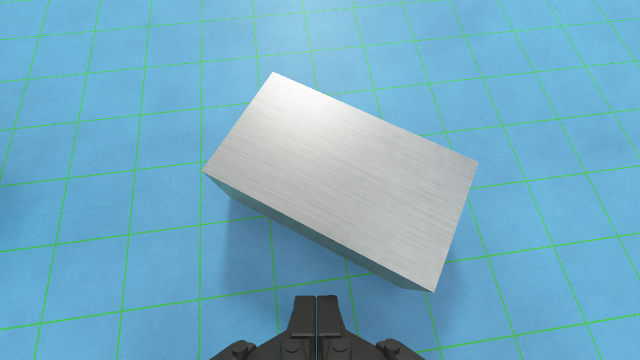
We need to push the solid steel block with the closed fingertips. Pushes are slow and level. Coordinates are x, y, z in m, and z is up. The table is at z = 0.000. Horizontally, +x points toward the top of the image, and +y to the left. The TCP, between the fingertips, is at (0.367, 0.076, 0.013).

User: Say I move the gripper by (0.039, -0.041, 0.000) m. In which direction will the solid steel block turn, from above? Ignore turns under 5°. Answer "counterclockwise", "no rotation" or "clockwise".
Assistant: counterclockwise

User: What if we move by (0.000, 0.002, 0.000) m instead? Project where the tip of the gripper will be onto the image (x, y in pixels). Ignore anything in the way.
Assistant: (310, 309)

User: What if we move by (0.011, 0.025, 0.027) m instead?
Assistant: (235, 281)
